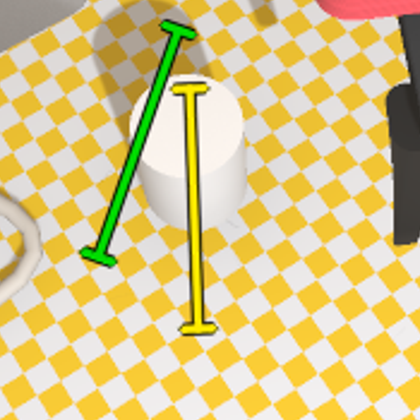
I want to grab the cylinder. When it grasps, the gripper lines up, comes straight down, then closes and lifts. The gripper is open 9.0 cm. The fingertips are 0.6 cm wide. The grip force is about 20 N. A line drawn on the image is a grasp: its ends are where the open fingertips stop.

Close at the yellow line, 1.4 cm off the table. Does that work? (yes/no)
yes
